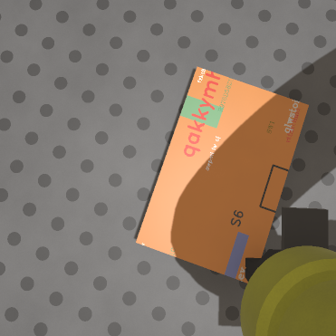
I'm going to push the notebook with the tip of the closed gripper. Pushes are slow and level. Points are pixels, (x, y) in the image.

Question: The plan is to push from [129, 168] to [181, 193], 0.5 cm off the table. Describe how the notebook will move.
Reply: It slides, and turns counterclockwise by about 15° (seen from above).
